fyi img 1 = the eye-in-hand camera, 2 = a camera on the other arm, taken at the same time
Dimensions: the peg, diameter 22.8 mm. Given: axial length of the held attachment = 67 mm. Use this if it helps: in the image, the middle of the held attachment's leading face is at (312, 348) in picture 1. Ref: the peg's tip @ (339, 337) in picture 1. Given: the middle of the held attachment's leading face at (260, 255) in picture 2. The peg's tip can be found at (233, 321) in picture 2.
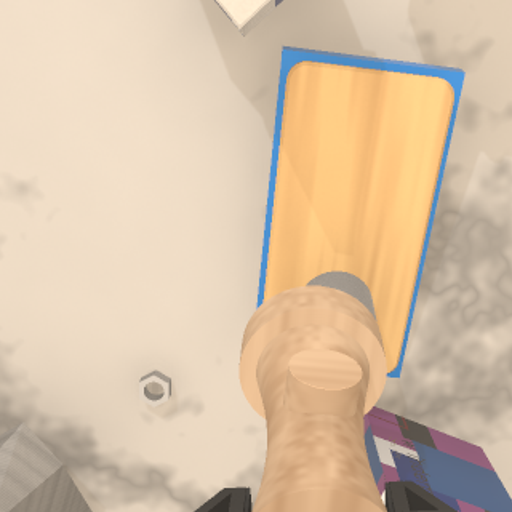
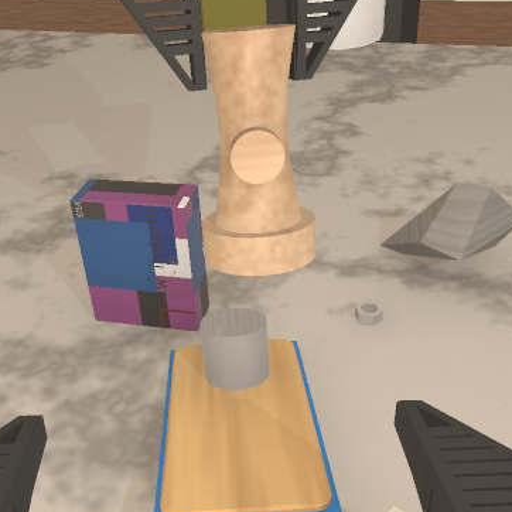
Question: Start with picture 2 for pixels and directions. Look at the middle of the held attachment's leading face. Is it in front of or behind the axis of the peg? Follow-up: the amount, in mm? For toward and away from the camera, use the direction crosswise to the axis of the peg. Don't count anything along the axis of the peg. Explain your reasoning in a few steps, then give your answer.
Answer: Picture 2: leading end at (260, 255), peg at (233, 321)
Picture 1: leading end at (312, 348), peg at (339, 337)
Let g be the gap along the axis, d the offset away from picture 2's camera, and s the offset to the right in picture 2
s ≈ 10.1 mm
In picture 2 it looks 19.7 mm out along the axis: 0.9 g + 0.44 d - 0.01 s = 19.7
In picture 1 it looks 2.0 mm out along the axis: 0.5 g + 0.84 d - 0.22 s = 2.0
Solving: g = 27.6 mm, d = -11.4 mm
Answer: 11.4 mm in front
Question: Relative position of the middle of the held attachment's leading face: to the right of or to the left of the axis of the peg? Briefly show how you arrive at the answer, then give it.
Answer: Leading end at (260, 255), peg at (233, 321)
Gap along the axis ≈ 27.5 mm
Pushed straight on, it lands at (264, 334)
Its miss has a component of 30.3 px to the right
Scale that way ≈ 3.01 px/mm
Offset = 30.3 / 3.01 = 10.1 mm
Answer: right
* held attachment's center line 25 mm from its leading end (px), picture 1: (314, 406)
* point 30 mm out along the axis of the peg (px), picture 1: (345, 396)
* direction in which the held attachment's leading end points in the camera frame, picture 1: [-0.02, -0.50, 0.87]
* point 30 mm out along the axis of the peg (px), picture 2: (227, 238)
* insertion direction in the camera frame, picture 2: [0.08, 0.92, 0.37]
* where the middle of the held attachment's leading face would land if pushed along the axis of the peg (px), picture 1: (310, 297)
